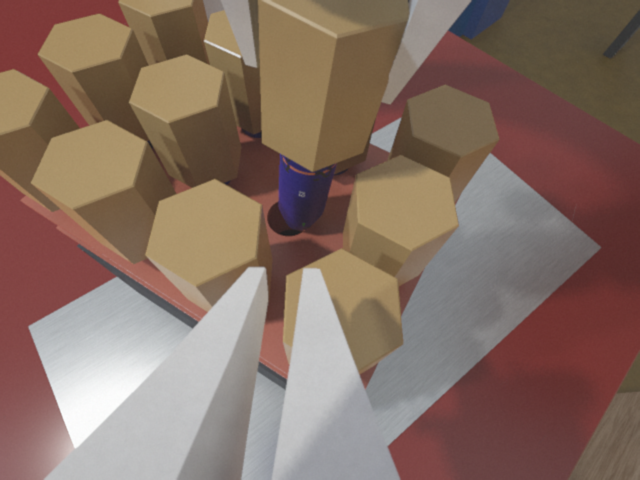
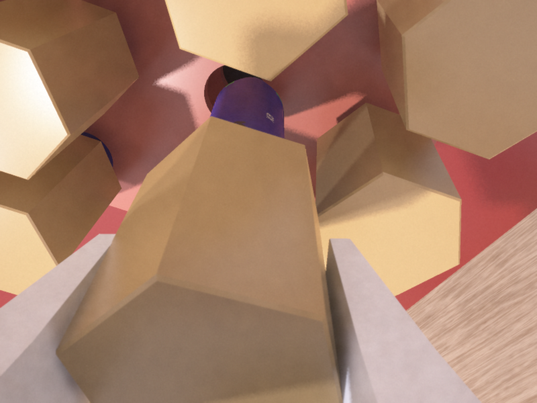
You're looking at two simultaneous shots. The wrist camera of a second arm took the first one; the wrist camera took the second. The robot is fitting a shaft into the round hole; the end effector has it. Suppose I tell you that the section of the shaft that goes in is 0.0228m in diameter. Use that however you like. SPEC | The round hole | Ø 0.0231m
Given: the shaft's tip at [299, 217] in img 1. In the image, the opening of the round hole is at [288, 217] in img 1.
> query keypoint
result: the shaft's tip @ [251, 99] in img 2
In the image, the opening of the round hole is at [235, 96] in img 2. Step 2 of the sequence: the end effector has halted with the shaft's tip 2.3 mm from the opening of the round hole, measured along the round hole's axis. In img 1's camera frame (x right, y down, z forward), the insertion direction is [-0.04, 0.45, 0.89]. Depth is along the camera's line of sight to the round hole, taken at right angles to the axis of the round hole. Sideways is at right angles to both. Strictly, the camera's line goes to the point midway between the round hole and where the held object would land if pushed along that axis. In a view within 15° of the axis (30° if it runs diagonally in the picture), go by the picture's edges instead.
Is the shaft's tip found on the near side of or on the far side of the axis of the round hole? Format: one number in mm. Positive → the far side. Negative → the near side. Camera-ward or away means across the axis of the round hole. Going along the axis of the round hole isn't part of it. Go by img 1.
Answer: -1.6
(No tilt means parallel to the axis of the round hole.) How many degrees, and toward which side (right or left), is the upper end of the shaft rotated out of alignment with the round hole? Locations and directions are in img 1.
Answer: 5° to the right
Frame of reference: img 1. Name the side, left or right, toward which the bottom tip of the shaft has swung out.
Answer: left
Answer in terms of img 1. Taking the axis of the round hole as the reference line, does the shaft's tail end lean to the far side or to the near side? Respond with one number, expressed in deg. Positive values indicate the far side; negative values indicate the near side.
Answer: -1
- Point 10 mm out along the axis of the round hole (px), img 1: [288, 207]
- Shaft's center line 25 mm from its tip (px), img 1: [303, 190]
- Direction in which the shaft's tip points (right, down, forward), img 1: [-0.13, 0.43, 0.89]
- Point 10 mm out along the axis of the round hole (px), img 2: [230, 106]
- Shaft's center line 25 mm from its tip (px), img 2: [246, 127]
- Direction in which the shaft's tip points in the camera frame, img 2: [0.02, -0.54, 0.84]
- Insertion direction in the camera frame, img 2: [0.10, -0.54, 0.84]
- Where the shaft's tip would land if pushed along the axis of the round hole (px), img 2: [251, 96]
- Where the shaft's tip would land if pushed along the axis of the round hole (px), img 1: [299, 219]
